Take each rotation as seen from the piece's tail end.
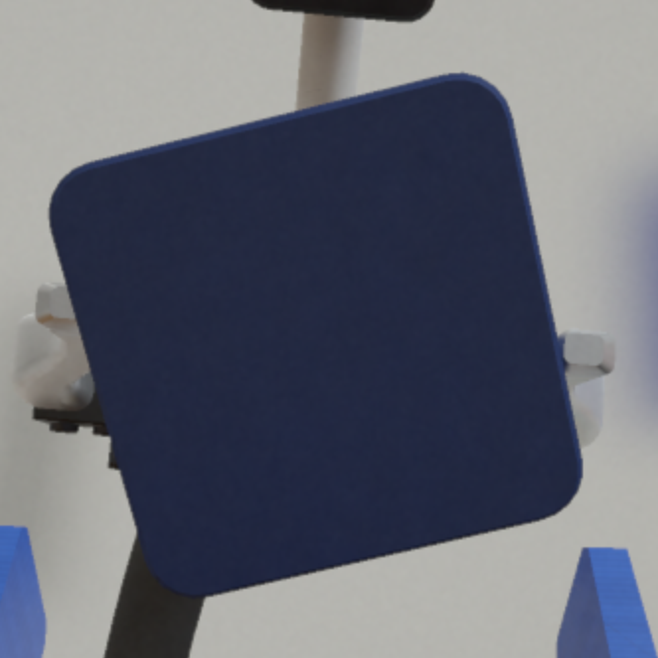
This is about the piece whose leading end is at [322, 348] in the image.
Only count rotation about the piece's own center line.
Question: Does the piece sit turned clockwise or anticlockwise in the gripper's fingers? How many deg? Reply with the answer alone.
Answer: clockwise, 18.9 degrees
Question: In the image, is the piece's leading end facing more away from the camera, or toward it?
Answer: toward
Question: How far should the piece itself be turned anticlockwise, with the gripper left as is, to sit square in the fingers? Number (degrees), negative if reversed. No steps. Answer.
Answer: 18.9
